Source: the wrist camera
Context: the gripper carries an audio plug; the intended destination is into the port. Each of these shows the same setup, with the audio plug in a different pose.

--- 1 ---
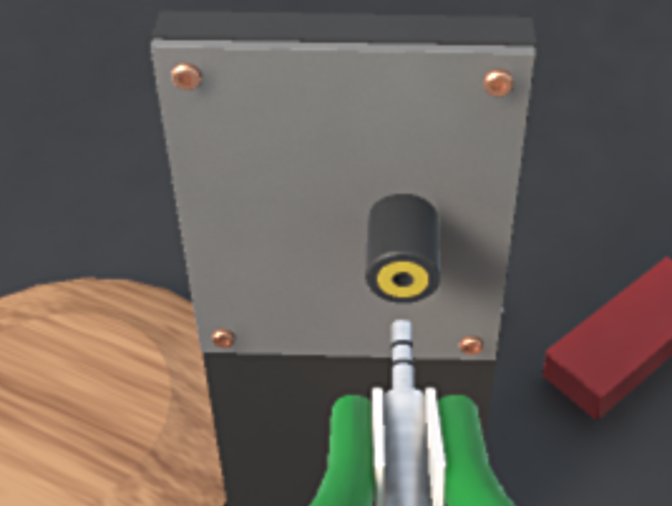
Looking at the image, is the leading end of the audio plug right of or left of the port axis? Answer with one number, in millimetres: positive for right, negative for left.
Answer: -0.2
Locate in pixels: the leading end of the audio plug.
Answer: [401, 323]

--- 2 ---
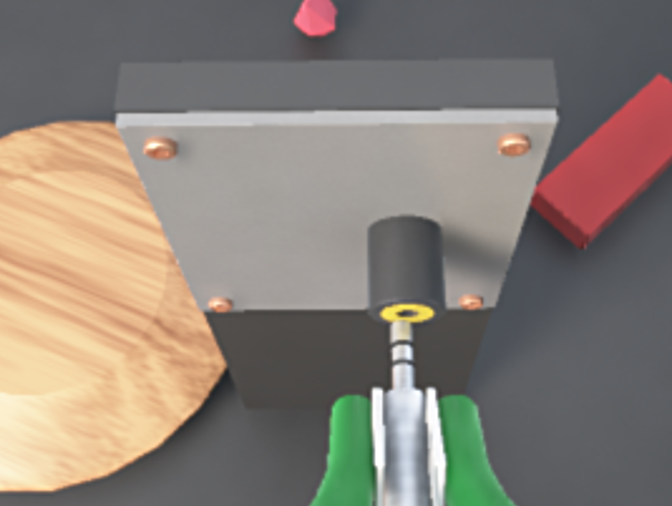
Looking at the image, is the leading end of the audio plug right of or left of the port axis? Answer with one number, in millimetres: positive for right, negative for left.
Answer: -1.0
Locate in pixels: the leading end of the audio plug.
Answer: [401, 323]

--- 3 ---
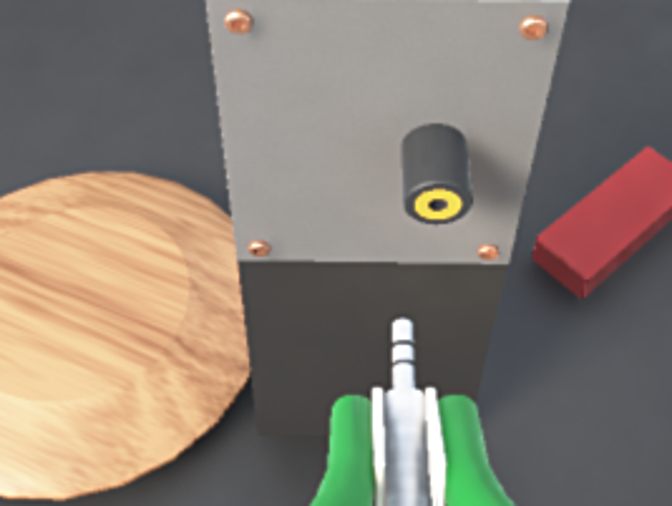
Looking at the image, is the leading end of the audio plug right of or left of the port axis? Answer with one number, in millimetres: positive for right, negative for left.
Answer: -7.4
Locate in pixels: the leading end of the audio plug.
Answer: [402, 322]

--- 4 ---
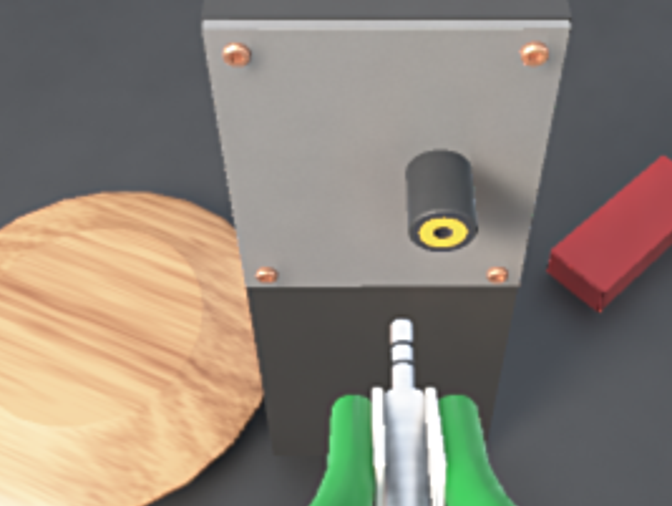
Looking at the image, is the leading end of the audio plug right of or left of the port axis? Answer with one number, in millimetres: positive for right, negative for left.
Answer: -8.2
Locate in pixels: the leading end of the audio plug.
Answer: [401, 323]

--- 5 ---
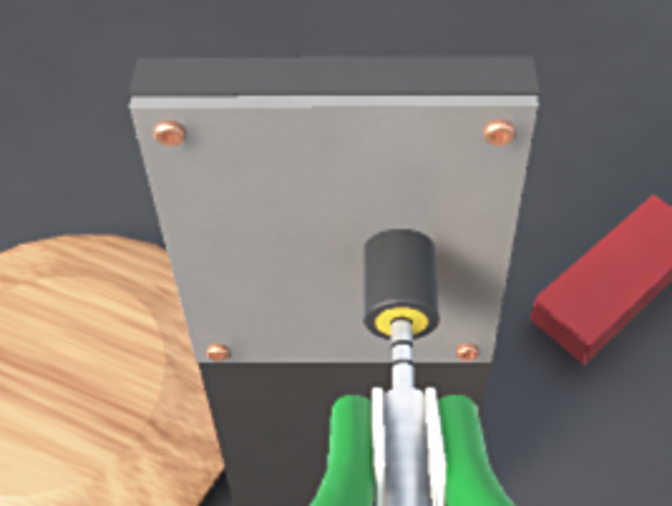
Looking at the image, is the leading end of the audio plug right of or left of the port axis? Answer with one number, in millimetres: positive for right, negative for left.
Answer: 0.0
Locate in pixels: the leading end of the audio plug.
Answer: [401, 323]

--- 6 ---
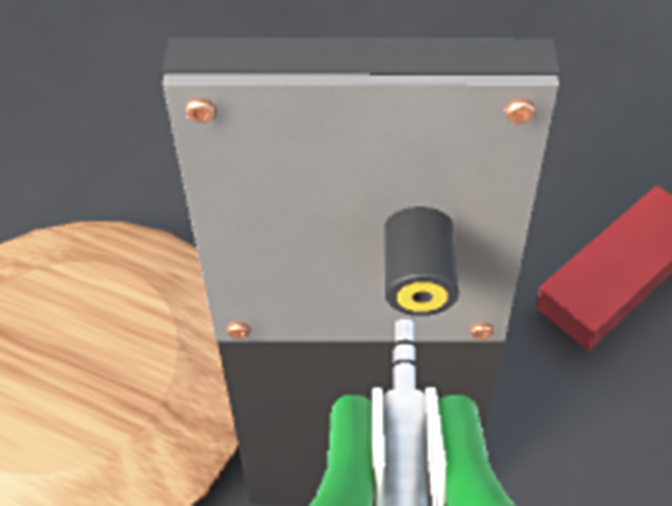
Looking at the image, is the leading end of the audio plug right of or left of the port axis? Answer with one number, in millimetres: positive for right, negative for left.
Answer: -3.2
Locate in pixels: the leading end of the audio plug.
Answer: [404, 322]
